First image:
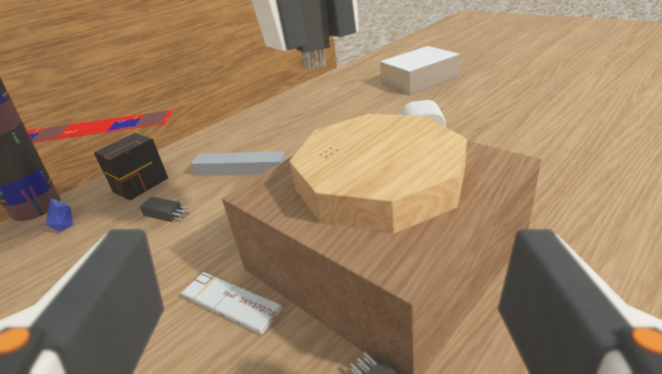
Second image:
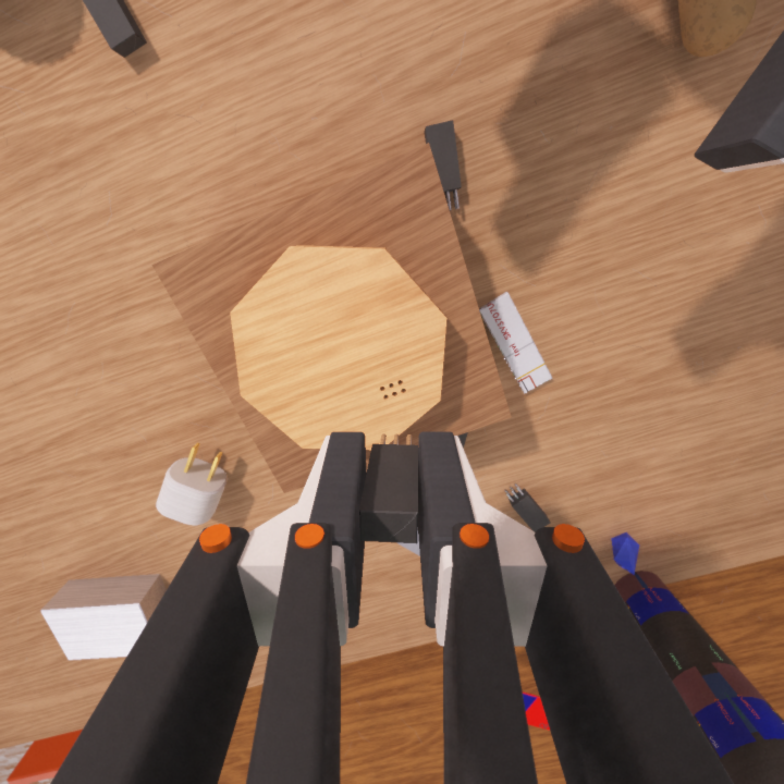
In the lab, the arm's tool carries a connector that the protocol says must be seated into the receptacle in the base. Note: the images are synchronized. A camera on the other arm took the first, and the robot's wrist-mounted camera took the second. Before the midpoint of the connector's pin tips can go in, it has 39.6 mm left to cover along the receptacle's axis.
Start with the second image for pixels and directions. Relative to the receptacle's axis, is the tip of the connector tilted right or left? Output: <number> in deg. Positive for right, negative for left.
3
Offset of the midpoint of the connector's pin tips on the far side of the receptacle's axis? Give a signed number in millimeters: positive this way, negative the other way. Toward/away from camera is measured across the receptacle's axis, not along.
-0.2
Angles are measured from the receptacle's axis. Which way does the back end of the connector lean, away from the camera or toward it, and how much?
Away from the camera, 2 degrees.
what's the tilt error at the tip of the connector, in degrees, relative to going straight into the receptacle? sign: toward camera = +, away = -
+2°
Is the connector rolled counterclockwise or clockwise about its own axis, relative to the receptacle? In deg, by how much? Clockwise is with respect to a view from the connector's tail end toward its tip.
21° clockwise
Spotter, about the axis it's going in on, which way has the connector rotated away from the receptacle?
Clockwise
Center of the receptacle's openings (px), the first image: (328, 152)
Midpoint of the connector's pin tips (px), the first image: (314, 68)
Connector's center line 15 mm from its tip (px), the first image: (310, 29)
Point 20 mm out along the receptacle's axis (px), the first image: (322, 112)
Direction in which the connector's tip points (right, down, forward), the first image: [0.08, 0.86, 0.50]
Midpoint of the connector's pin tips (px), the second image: (396, 441)
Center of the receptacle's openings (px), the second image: (393, 390)
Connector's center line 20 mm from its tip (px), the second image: (392, 487)
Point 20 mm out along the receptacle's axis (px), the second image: (393, 412)
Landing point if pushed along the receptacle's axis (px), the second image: (395, 389)
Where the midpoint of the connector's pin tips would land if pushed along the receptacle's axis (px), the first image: (326, 153)
